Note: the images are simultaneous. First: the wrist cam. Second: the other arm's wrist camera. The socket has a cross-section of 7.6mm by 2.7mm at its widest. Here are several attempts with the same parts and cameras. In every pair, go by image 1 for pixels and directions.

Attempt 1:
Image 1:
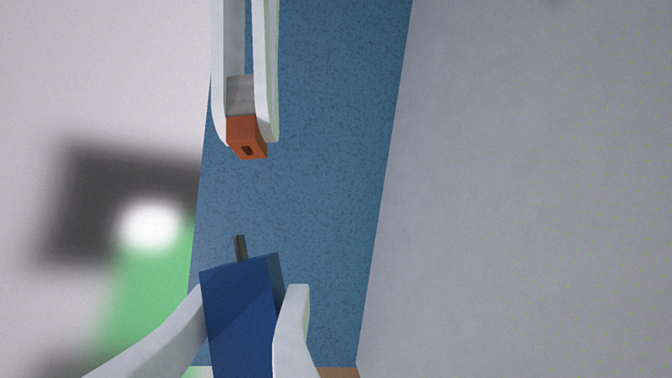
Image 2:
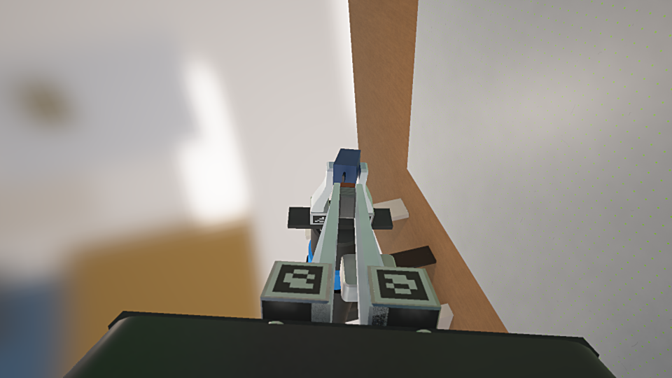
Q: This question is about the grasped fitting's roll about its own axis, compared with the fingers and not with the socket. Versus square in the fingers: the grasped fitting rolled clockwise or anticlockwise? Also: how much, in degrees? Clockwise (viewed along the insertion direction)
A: 2 degrees clockwise
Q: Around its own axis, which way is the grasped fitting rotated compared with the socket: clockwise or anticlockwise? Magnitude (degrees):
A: 0 degrees
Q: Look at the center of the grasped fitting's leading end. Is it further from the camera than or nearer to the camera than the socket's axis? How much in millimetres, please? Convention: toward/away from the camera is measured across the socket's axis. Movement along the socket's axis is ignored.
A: 1 mm further
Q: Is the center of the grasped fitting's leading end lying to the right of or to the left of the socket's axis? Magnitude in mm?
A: 3 mm left

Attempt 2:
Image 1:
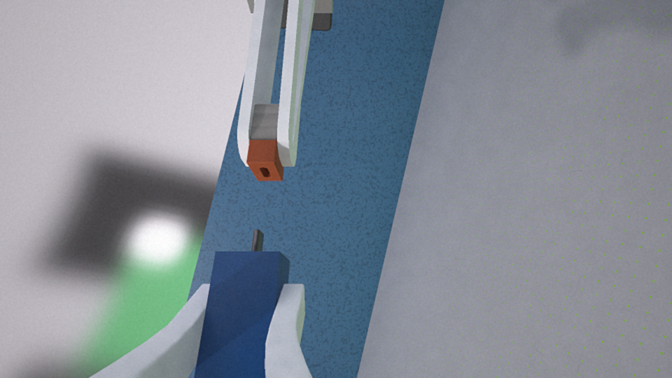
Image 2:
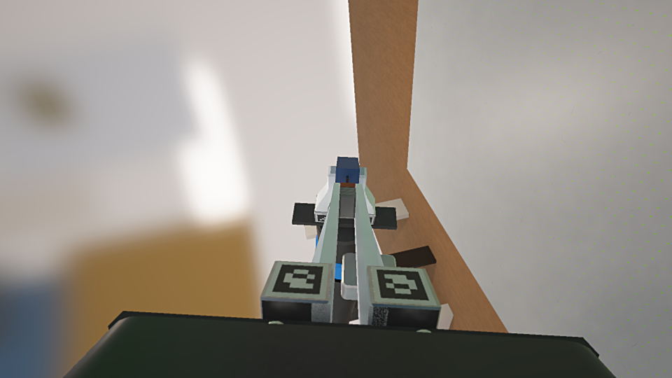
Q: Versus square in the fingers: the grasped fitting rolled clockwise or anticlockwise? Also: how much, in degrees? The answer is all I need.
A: 0 degrees
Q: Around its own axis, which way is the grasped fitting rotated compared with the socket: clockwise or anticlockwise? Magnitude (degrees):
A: 0 degrees
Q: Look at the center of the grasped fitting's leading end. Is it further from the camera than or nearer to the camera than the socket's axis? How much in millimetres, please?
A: 0 mm
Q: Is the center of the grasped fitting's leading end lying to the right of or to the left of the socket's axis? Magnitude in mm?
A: 0 mm
